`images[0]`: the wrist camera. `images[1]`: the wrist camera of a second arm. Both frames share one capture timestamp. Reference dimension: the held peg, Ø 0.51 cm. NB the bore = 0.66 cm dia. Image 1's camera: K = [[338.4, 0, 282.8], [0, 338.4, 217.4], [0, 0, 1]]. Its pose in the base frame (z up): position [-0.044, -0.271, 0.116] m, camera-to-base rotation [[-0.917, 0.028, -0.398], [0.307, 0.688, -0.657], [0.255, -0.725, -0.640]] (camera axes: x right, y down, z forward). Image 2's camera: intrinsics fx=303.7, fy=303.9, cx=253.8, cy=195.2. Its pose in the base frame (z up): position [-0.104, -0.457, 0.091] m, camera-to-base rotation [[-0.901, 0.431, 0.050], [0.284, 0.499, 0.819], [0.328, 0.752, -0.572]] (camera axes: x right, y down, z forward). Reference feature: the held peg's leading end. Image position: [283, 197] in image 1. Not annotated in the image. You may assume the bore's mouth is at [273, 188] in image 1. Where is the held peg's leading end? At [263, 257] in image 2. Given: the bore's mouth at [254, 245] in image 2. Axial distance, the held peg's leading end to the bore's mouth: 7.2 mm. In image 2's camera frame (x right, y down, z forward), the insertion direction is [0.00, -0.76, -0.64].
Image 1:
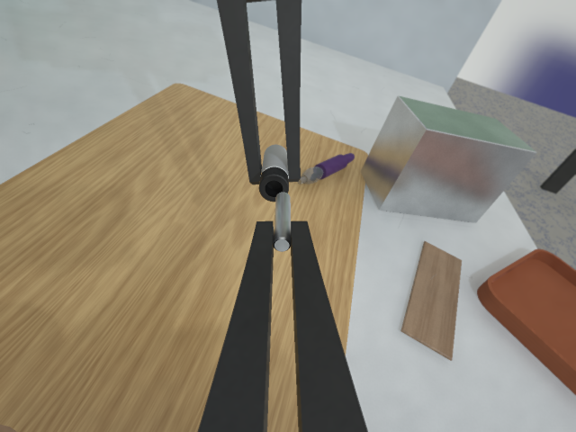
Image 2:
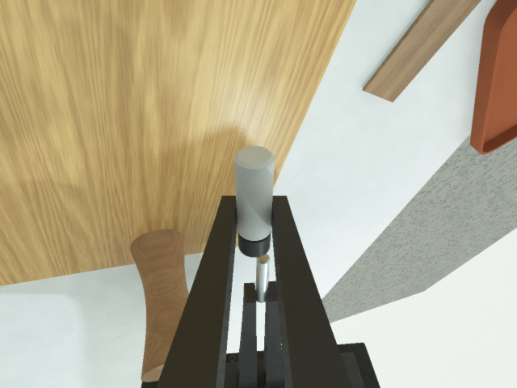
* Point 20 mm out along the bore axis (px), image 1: [272, 215]
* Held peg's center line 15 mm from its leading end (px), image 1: [282, 220]
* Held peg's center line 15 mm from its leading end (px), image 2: [262, 280]
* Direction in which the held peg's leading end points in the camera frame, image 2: [0.01, -0.75, -0.67]
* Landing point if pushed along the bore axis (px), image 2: [263, 244]
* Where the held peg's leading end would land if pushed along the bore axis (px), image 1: [283, 189]

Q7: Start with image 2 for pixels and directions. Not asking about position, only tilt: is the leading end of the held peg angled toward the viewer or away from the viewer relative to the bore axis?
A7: Toward

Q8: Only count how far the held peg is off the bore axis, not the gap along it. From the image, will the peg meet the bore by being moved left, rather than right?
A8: Yes

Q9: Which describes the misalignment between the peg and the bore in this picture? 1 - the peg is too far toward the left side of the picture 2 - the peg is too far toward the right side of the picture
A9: 2

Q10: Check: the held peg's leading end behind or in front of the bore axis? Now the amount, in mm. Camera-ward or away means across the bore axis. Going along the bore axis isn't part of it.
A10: 0.5 mm behind

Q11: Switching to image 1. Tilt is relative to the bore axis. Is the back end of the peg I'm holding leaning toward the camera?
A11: No.

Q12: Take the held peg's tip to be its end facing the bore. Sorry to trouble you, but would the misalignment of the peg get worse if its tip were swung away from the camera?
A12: No
